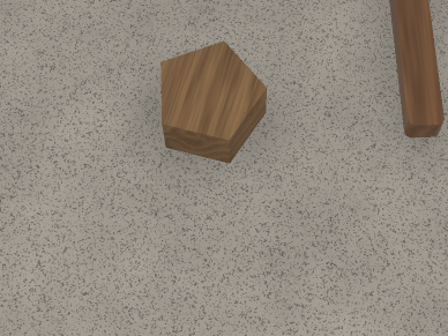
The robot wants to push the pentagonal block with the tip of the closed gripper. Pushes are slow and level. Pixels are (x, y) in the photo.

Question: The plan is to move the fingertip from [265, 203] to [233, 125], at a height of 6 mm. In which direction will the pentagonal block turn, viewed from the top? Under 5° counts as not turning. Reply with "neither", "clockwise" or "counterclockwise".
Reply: counterclockwise
